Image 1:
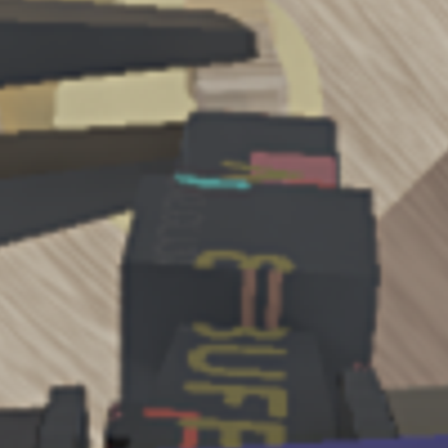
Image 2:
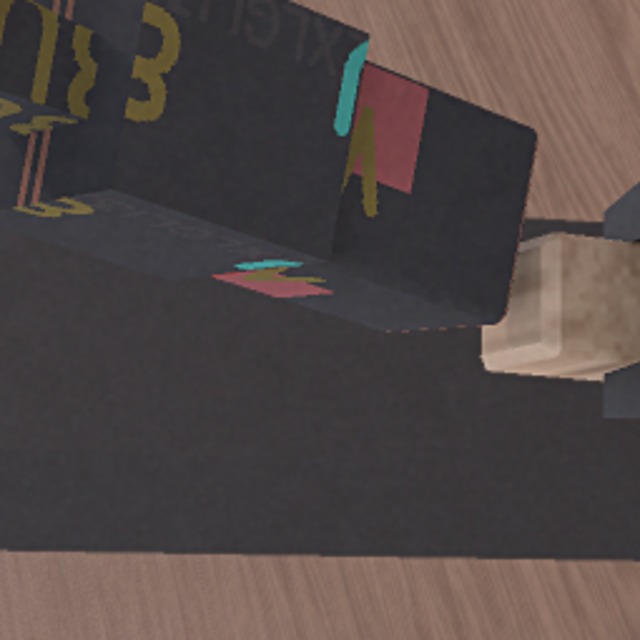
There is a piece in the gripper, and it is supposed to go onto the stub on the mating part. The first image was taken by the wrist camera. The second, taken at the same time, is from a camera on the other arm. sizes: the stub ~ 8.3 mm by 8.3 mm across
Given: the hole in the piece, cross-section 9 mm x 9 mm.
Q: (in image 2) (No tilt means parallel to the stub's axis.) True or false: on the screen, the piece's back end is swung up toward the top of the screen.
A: True
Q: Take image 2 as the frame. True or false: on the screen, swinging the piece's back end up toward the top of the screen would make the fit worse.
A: True
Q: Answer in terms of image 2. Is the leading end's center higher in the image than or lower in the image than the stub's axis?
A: Higher
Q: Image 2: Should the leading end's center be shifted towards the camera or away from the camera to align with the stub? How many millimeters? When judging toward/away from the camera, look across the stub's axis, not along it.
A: 2.0 mm towards
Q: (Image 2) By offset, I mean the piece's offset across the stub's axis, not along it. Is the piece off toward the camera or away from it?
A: away
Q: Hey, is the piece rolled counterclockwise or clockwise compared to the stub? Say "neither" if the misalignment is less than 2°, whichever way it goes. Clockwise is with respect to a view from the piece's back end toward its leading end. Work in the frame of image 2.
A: Clockwise
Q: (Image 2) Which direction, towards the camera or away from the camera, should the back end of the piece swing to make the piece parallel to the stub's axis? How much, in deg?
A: 2.6° away
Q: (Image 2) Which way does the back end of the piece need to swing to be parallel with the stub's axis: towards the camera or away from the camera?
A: Away
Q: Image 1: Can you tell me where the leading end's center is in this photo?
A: (259, 181)
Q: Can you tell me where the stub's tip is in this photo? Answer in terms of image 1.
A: (244, 125)
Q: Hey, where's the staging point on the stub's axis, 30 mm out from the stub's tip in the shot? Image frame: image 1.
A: (260, 209)
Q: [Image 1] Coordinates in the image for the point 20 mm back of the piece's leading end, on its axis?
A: (251, 281)
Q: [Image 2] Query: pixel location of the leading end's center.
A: (460, 234)
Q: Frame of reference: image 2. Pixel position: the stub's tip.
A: (510, 301)
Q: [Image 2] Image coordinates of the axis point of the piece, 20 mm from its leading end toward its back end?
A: (221, 148)
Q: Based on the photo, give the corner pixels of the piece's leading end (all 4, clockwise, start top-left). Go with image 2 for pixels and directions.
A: (415, 150), (543, 127), (508, 325), (382, 333)
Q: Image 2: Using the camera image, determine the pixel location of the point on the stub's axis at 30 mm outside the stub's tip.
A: (120, 258)
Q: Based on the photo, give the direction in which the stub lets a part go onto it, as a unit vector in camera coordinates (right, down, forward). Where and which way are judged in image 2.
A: [0.87, 0.00, 0.48]
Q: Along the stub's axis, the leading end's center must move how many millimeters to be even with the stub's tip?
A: 3.5 mm
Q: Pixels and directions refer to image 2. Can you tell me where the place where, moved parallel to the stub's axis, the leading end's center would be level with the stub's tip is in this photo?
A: (501, 240)
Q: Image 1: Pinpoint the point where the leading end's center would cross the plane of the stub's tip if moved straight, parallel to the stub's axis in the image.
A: (257, 172)
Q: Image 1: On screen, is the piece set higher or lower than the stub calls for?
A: lower
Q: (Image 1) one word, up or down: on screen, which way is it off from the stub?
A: down
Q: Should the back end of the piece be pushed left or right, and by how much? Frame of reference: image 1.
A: Right, 4.3°
